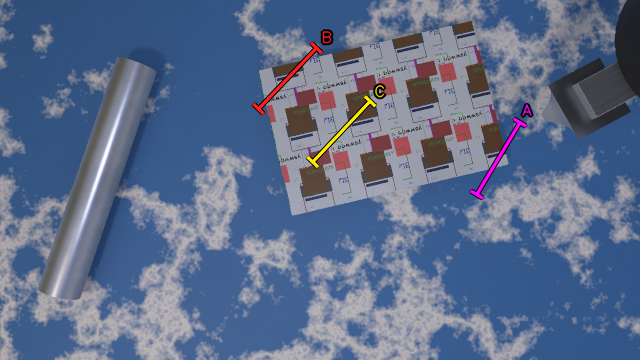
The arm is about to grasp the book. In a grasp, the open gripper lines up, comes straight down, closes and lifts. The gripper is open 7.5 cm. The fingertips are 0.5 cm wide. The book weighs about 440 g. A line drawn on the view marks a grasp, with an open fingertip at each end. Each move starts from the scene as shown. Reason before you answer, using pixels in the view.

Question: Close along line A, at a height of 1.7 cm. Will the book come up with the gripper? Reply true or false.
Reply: Open fingertips: (476, 194) and (519, 122)
Way in: clear.
The fingers overlap it by 0.4 cm from their tips.
They meet a corner or a slope.
That's too steep for friction to hold.
Answer: false

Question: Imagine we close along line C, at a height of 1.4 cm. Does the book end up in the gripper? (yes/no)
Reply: Open fingertips: (312, 161) and (370, 101)
Way in: a finger hits the book at (311, 165).
Answer: no
